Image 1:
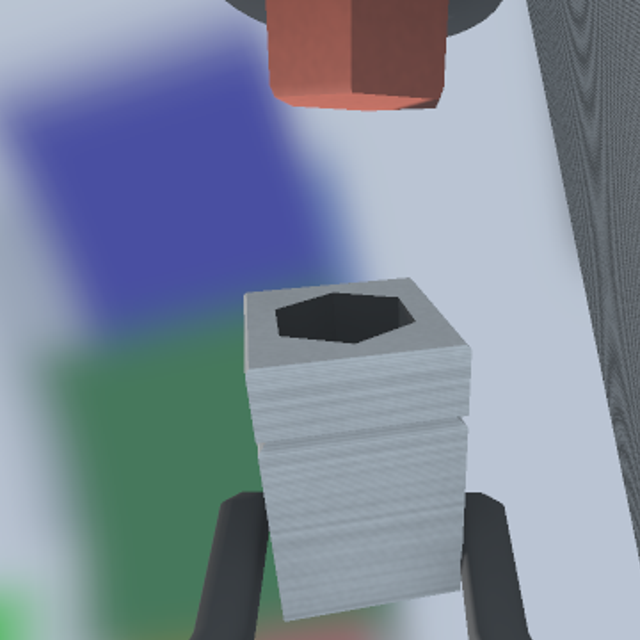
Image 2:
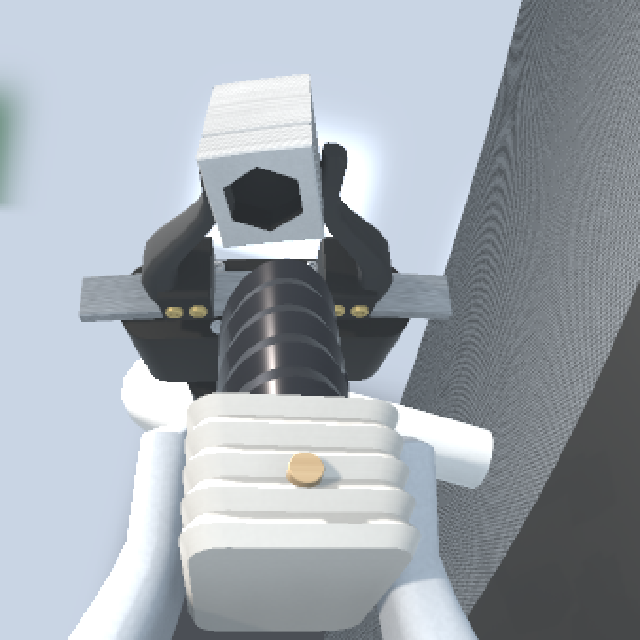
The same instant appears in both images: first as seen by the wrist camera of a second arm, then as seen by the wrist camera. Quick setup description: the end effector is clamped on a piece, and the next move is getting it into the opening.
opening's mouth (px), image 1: [342, 315]
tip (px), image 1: [360, 103]
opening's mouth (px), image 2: [263, 200]
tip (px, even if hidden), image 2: [275, 315]
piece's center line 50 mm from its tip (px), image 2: [287, 572]
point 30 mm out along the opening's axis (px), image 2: [256, 313]
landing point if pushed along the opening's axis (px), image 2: [277, 240]
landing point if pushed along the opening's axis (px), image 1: [371, 353]
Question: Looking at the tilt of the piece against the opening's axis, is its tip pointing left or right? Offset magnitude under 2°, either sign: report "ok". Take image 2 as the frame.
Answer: left
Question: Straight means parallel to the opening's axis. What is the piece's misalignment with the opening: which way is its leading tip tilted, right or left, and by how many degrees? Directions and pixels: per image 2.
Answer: Left, 3.0 degrees
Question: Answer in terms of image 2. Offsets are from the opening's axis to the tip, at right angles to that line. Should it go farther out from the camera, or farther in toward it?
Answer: Farther in toward the camera, 10.7 mm.
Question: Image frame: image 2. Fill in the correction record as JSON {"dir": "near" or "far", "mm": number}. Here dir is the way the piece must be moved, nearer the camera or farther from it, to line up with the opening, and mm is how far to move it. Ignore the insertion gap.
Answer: {"dir": "near", "mm": 10.7}
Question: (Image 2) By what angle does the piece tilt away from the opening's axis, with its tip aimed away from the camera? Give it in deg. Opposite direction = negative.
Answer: +7.2
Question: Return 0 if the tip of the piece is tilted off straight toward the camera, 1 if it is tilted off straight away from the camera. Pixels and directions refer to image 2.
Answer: 1
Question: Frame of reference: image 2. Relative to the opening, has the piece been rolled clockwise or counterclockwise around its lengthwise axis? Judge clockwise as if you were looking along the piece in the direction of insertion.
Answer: clockwise
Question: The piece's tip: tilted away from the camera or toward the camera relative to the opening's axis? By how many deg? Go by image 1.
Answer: toward, 7.0°
